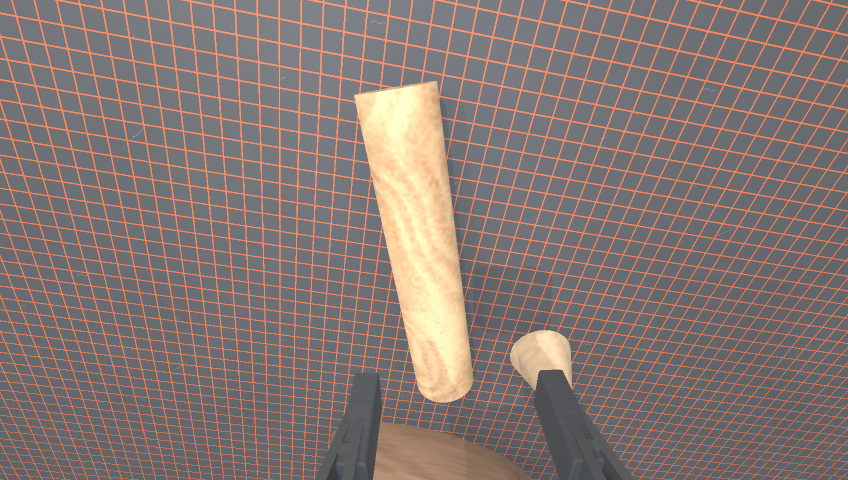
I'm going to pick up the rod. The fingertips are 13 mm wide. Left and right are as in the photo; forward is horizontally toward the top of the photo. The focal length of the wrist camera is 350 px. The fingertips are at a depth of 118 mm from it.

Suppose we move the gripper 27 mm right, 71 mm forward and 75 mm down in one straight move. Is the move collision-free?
Yes.

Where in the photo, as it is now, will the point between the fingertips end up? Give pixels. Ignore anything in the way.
(510, 135)
